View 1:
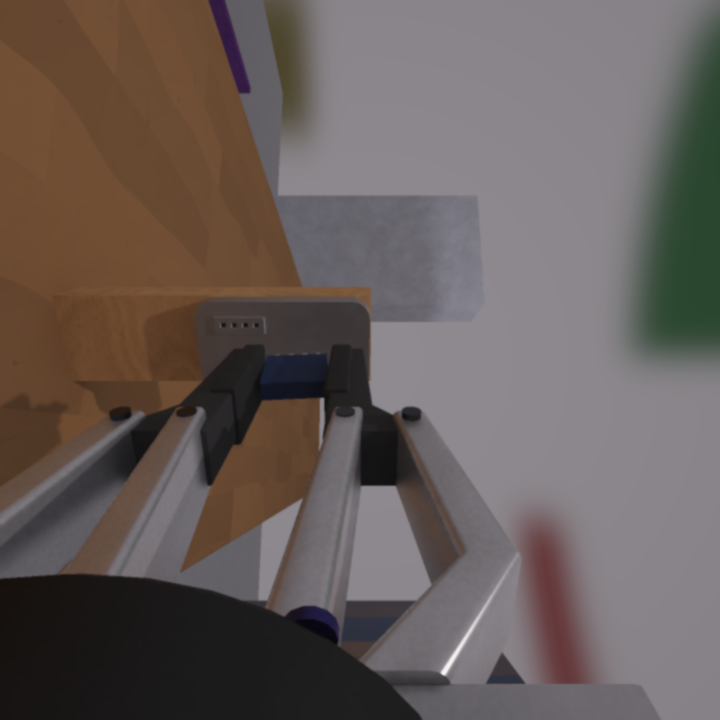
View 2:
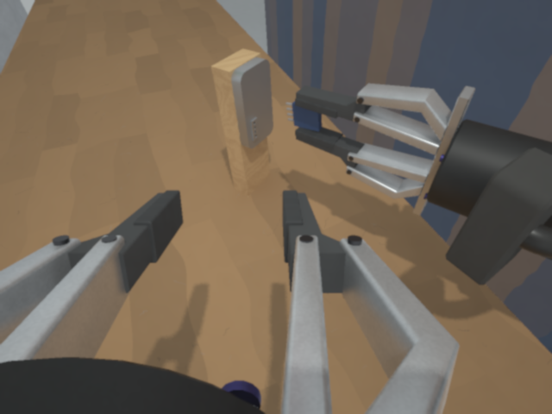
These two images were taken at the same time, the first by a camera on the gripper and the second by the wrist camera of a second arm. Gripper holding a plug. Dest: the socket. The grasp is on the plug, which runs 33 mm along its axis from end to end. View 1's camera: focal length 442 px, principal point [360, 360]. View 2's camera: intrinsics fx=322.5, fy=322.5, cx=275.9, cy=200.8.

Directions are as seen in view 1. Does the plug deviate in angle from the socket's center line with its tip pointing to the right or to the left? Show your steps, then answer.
Tip at [298, 355]
30 mm back along its center line: [295, 387]
If it were straight, that would be at [285, 386]
The difference has a component of 10.1 px to the right
At about 3.16 px/mm, that's 10.1 / 3.16 = 3.2 mm
Its rear end leans asin(3.2 / 30) = 6° that way, so its tip points to the left
Answer: left

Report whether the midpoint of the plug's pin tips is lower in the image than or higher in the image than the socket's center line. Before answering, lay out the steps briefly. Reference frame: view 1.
Tip at [298, 355], socket at [239, 325]
Gap along the axis ≈ 38.6 mm
Pushed straight in, it lands at [309, 327]
Its miss has a component of 1.9 px toward the bottom of the picture
Scale that way ≈ 2.1 px/mm
Offset = 1.9 / 2.1 = 0.9 mm
Answer: lower
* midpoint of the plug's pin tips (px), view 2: [287, 111]
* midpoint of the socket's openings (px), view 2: [255, 129]
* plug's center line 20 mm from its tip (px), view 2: [306, 115]
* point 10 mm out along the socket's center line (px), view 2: [263, 132]
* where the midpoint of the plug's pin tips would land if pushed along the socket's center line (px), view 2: [252, 100]
